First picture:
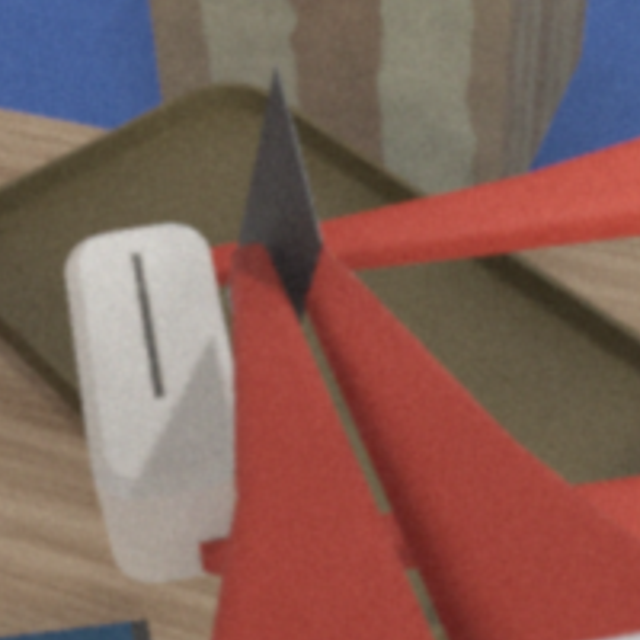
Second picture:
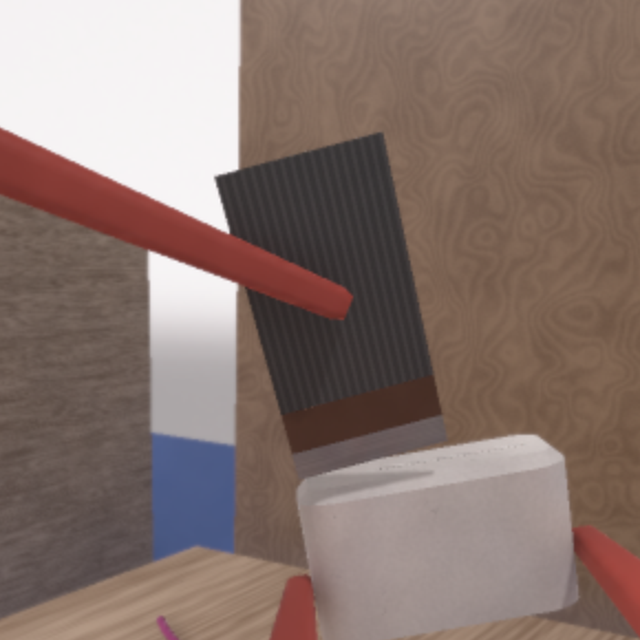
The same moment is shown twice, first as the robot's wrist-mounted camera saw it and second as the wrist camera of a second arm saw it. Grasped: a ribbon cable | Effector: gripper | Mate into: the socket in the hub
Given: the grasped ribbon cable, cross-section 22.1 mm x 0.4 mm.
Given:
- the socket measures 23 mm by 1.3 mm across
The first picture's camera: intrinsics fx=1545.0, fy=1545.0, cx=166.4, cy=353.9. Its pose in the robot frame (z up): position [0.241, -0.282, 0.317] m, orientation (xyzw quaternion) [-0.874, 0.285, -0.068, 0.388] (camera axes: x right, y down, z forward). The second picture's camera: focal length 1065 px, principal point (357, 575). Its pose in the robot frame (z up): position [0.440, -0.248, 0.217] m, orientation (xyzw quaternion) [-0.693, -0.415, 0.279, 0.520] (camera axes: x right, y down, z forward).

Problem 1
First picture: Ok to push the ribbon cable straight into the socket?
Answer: No. Swing the ribbon cable's tail end 9.1 degrees left and 4.4 degrees farther from the camera, pivoting on its tip. Move the ribbon cable 11.3 mm left and 11.5 mm farther from the camera. Then push it straight in.

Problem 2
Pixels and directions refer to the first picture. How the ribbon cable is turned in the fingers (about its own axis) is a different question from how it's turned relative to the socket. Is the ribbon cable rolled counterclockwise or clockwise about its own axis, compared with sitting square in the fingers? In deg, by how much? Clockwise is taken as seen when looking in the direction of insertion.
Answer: 0.1 degrees clockwise
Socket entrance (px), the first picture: (147, 321)
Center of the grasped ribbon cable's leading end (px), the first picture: (245, 369)
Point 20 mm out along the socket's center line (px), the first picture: (130, 222)
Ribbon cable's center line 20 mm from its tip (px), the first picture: (267, 277)
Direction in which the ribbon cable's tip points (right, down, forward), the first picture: [-0.08, 0.51, 0.86]
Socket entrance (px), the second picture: (448, 456)
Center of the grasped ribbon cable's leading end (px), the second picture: (373, 459)
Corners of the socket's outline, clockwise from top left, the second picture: (375, 468), (520, 443), (522, 444), (375, 470)
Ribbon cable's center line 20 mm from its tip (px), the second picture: (340, 325)
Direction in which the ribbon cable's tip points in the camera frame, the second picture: [0.23, 0.87, 0.44]
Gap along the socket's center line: 3.7 mm
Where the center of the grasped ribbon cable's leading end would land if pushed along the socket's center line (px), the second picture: (377, 484)
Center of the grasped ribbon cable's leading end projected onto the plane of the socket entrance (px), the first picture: (246, 386)

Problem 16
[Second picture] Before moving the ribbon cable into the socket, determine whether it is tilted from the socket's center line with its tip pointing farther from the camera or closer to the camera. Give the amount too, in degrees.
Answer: 9.2 degrees farther

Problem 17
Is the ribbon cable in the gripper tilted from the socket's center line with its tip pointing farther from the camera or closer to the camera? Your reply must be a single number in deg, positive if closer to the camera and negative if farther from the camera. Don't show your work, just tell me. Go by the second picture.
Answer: -9.2

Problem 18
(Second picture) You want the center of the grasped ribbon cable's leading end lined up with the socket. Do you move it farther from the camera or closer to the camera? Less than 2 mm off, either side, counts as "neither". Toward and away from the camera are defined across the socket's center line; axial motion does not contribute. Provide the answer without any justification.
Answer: Farther

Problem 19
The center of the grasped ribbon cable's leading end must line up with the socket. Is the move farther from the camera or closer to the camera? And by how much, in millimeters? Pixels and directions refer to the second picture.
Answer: 11.6 mm farther
